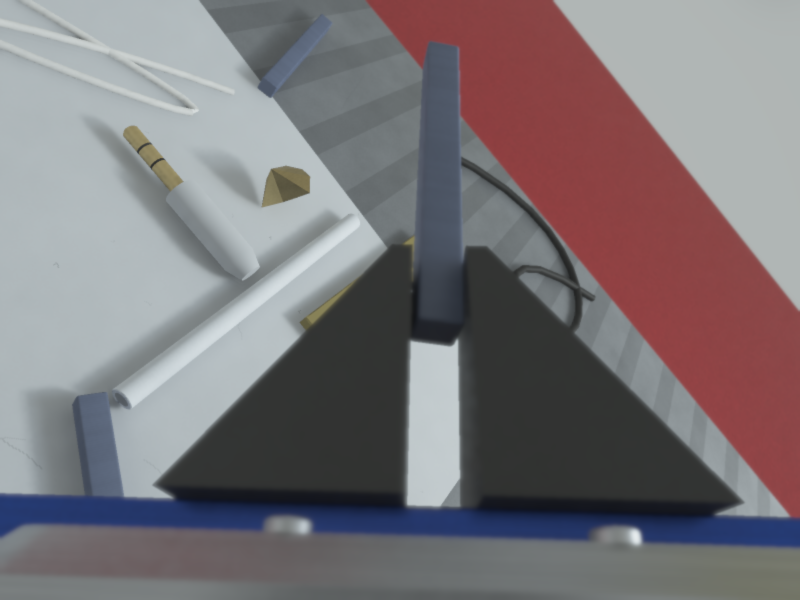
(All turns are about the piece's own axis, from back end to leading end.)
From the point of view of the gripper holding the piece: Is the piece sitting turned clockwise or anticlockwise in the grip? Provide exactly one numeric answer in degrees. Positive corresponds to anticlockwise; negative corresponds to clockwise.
-10.0
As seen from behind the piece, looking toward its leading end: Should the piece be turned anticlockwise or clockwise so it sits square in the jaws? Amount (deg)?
anticlockwise, 10.0°
